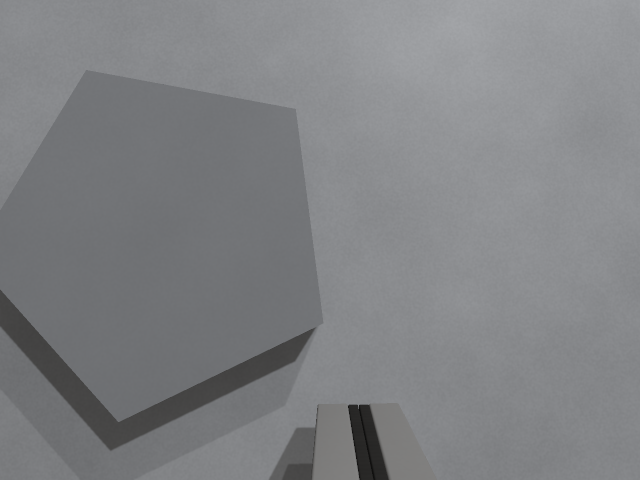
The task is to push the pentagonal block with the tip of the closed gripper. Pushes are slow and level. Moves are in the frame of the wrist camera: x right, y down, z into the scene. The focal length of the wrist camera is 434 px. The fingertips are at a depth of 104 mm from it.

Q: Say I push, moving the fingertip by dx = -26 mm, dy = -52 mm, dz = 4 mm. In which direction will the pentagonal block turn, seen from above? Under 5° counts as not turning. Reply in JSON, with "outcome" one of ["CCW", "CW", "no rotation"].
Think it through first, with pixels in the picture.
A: The push goes from [358, 442] to [253, 225].
In the picture, it goes mostly up.
The center of mass is at [169, 235].
The push's line passes right of the center of mass.
Pushing up, right of the center of mass, turns it counterclockwise.
Answer: {"outcome": "CCW"}
